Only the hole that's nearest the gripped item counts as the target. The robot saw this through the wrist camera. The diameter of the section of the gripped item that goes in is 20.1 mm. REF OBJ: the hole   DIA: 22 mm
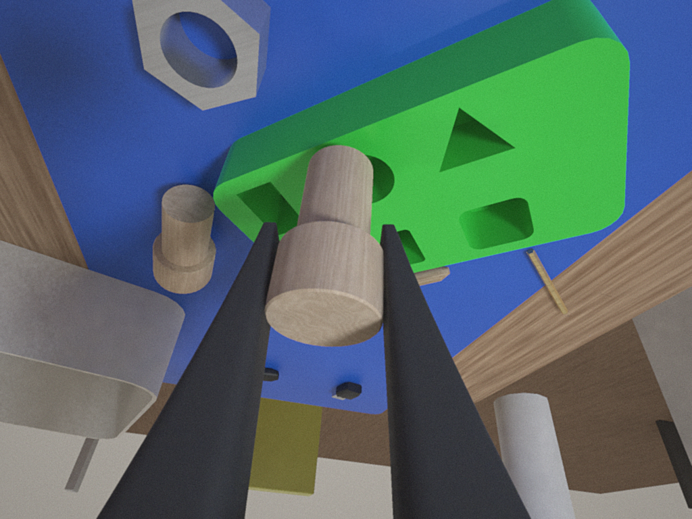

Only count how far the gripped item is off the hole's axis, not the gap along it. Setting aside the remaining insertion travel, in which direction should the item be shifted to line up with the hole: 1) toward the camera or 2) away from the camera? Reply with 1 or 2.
2
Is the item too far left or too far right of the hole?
left
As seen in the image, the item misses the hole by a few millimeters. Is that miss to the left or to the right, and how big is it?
To the left, 7.0 mm
